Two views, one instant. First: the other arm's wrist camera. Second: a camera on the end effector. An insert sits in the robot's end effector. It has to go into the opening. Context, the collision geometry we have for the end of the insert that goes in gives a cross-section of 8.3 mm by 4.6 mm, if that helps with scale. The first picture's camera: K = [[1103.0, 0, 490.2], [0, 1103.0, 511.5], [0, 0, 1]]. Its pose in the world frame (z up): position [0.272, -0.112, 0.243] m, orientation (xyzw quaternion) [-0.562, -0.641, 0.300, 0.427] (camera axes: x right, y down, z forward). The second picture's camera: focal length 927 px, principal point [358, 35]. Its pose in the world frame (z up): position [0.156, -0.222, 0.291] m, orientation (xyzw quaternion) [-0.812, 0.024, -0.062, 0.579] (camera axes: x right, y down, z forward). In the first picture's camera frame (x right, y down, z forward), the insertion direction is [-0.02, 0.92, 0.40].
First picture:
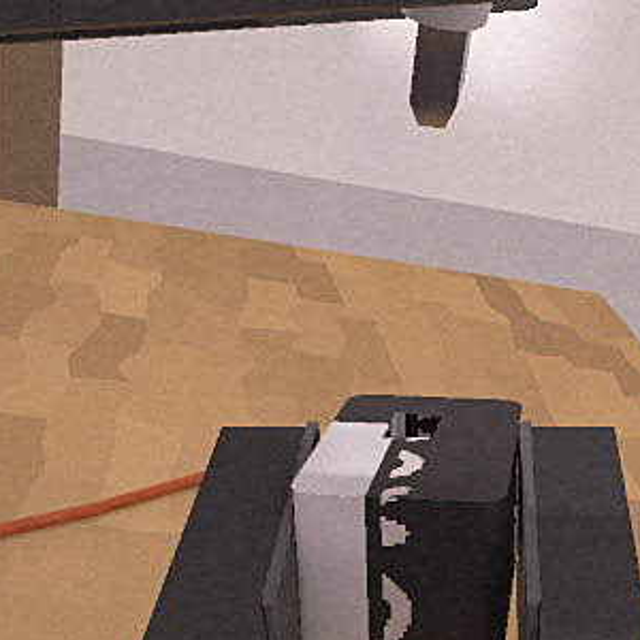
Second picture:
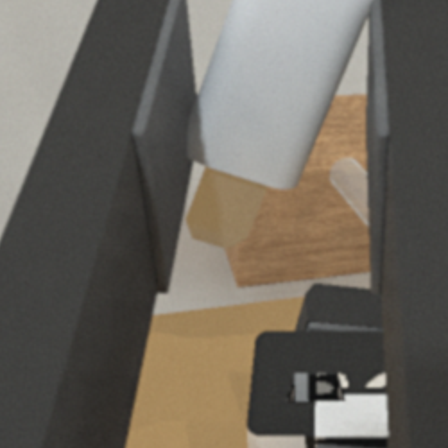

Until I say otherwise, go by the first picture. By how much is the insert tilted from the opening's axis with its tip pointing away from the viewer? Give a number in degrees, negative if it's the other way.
22
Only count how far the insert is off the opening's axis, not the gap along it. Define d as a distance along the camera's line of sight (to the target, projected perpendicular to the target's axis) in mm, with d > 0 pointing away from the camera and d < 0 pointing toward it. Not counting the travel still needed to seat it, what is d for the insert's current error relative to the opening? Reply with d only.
13.5
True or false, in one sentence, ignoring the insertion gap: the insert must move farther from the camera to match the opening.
False, it must not move farther from the camera.
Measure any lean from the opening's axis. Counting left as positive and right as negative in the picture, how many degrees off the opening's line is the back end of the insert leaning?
-7°
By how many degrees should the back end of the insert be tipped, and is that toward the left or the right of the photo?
7°, toward the left.
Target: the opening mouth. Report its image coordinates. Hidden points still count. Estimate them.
[412, 425]
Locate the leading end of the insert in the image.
[434, 118]
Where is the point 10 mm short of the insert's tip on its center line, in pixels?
[447, 19]
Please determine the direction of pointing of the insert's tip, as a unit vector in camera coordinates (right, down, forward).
[-0.16, 0.70, 0.70]
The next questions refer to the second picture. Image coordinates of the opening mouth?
[316, 387]
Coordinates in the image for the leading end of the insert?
[210, 238]
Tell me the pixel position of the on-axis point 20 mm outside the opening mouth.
[315, 287]
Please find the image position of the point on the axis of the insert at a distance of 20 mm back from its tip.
[261, 108]
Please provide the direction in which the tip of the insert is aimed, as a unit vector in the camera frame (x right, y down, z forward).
[-0.37, 0.88, 0.31]
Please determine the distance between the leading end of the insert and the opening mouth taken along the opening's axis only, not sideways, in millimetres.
28.4
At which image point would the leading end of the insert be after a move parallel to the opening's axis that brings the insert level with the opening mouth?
[222, 384]
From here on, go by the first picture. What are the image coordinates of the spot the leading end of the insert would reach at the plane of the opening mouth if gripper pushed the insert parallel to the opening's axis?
[435, 385]
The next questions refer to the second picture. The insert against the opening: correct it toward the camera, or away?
toward the camera
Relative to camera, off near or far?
Far
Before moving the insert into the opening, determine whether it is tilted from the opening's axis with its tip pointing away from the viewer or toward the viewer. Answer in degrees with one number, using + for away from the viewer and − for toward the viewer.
-8
